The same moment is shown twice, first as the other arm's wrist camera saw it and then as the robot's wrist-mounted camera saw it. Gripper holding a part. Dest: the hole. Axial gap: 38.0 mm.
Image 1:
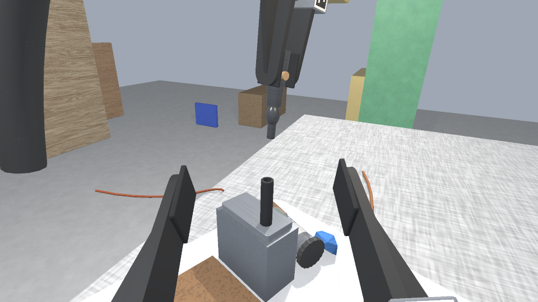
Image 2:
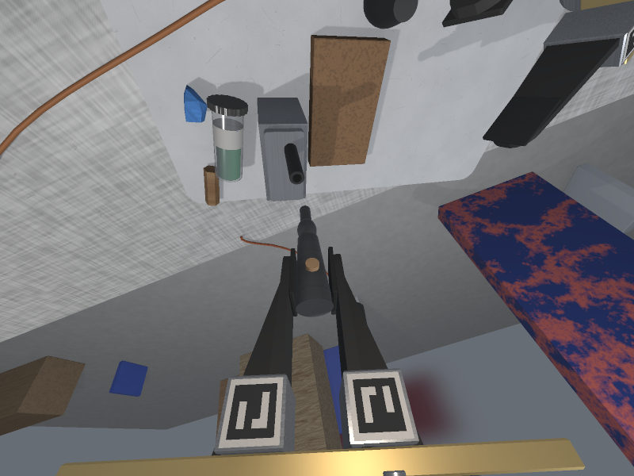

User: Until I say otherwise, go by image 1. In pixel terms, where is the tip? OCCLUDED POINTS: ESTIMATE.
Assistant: (270, 138)
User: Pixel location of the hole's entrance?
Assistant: (267, 179)
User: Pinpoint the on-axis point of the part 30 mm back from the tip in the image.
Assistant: (274, 100)
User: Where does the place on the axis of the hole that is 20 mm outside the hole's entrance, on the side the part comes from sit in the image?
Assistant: (268, 158)
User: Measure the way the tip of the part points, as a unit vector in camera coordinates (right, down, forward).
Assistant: [-0.09, 0.94, 0.33]
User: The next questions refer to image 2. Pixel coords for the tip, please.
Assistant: (304, 209)
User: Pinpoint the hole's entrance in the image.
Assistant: (297, 178)
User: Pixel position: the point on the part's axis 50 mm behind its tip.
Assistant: (311, 277)
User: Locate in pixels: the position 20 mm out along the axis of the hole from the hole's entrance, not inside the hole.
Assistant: (300, 194)
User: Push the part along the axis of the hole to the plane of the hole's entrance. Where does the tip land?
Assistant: (296, 175)
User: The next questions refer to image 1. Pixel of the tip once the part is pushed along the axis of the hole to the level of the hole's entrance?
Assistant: (269, 180)
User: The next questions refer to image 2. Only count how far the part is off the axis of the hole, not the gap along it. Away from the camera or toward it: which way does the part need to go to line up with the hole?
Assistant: away
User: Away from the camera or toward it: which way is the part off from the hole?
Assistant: toward
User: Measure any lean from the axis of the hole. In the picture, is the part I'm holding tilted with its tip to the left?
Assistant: No
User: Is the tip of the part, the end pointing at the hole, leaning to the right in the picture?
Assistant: Yes
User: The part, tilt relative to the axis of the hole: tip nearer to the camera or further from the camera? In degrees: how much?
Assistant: further, 1.0°
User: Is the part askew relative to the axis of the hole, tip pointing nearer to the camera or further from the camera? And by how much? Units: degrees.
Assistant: further, 1.0°
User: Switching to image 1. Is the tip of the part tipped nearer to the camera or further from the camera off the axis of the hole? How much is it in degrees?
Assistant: nearer, 3.4°
